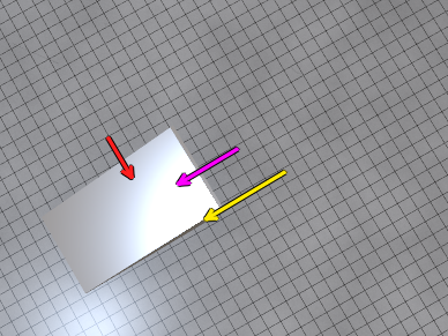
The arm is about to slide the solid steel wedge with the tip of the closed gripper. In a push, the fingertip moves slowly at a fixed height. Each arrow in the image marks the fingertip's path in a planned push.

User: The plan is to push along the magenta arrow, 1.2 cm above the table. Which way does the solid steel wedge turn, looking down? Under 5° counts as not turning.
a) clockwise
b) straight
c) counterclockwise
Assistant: b
